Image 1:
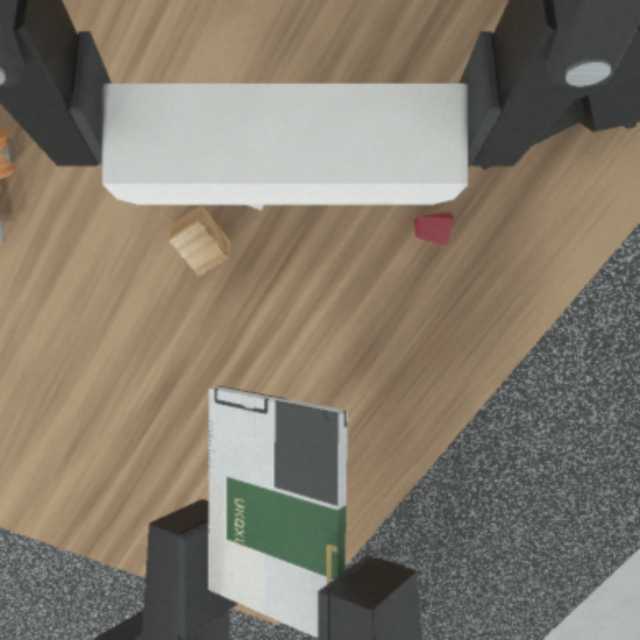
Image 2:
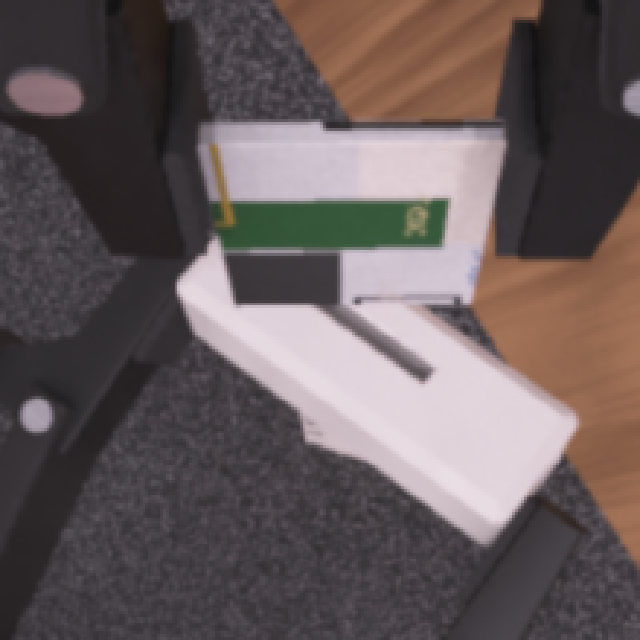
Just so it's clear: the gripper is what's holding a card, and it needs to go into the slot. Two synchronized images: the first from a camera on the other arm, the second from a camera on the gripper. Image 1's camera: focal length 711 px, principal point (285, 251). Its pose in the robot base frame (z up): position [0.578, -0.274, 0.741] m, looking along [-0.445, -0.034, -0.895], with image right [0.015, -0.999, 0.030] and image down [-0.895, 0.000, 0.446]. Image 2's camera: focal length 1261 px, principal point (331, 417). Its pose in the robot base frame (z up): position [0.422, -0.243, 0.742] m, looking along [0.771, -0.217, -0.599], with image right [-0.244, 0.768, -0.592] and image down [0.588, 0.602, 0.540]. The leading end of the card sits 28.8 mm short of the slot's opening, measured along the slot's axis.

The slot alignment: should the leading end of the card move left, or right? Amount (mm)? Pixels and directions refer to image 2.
0.2 mm left
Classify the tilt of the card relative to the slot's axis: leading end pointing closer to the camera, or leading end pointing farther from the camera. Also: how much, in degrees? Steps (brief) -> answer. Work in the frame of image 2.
Leading end at (352, 296)
30 mm back along its center line: (351, 145)
If it were straight, that would be at (344, 149)
The difference has a component of 3.9 px farther from the camera
At about 11.26 px/mm, that's 3.9 / 11.26 = 0.3 mm
Its tail end leans asin(0.3 / 30) = 1° that way, so its leading end points closer to the camera
=> 1° closer
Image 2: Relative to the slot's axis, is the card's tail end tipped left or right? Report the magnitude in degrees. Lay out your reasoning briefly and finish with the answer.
Leading end at (352, 296)
30 mm back along its center line: (351, 145)
If it were straight, that would be at (344, 149)
The difference has a component of 7.6 px right
At about 12.63 px/mm, that's 7.6 / 12.63 = 0.6 mm
Its tail end leans asin(0.6 / 30) = 1° that way, so its leading end points left
=> 1° right
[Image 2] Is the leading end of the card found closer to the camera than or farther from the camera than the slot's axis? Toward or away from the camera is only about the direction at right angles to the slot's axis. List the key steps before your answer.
Image 2: leading end at (352, 296), slot at (351, 319)
Image 1: leading end at (273, 397), slot at (313, 202)
Let g be the gap along the axis, d the offset away from image 2's camera, and s the offset to the right in image 2
s ≈ 0.2 mm
In image 2 it looks 2.4 mm out along the axis: 0.37 g + 0.93 d = 2.4
In image 1 it looks 28.4 mm out along the axis: 1.0 g + 0.04 d + 0.04 s = 28.4
Solving: g = 28.7 mm, d = -8.9 mm
=> Closer
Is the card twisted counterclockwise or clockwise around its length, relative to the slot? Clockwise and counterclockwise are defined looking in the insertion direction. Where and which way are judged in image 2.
Counterclockwise
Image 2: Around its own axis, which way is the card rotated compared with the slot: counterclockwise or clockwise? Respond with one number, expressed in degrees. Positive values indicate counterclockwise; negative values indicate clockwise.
38
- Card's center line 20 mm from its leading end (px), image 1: (272, 533)
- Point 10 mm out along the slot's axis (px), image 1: (313, 266)
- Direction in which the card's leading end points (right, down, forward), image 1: [0.01, -1.00, -0.03]
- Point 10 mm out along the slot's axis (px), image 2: (350, 288)
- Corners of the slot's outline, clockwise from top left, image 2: (282, 258), (436, 367), (424, 382), (269, 273)
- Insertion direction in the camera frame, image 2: [0.04, 0.30, 0.95]
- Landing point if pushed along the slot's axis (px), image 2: (357, 386)
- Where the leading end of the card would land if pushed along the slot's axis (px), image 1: (273, 199)
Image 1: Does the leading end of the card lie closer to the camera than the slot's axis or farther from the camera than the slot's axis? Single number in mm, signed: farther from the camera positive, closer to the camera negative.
-6.7
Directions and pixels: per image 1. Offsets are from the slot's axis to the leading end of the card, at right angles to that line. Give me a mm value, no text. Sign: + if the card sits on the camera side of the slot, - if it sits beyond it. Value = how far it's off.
6.7
